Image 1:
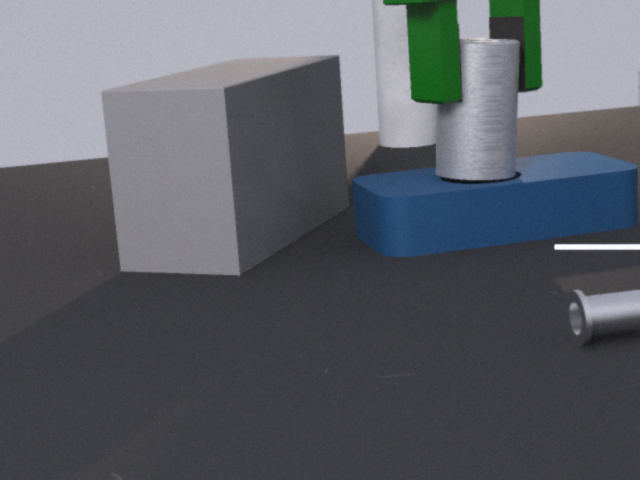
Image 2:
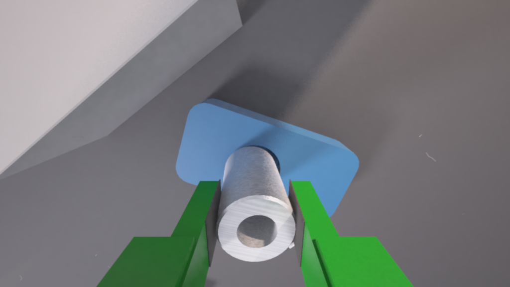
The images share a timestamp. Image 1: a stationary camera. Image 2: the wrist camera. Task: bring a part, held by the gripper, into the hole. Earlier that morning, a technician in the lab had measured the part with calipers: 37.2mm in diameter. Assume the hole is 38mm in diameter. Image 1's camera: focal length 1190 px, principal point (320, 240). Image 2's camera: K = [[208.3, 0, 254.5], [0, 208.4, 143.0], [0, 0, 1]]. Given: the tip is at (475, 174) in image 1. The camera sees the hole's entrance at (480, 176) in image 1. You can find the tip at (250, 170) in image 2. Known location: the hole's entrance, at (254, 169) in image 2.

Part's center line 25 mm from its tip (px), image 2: (252, 188)
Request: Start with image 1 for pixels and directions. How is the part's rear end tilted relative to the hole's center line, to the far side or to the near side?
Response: Far side
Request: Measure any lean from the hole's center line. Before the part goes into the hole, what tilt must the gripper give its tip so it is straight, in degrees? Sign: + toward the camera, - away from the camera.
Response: -2°
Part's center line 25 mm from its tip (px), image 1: (476, 120)
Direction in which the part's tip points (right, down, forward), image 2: [-0.07, -0.33, 0.94]
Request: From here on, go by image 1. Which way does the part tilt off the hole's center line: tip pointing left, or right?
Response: Left
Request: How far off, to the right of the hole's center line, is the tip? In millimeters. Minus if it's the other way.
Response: -2
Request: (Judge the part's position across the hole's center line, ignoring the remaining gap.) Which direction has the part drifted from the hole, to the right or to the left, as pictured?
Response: It has drifted to the left.
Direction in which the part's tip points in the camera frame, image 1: [0.00, 0.98, 0.20]
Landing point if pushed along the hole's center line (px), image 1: (475, 177)
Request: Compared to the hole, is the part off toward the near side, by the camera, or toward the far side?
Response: Toward the near side, 2 mm.
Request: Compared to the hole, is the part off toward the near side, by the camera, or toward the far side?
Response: Toward the near side, 2 mm.
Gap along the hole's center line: 1 mm
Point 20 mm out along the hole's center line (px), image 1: (479, 133)
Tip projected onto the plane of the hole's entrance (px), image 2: (250, 169)
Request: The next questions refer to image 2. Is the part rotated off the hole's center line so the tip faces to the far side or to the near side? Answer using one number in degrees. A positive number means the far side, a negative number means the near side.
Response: -1
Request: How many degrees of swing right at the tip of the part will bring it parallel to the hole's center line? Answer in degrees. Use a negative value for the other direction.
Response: 4
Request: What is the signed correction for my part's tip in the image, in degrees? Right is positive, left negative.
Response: 4°
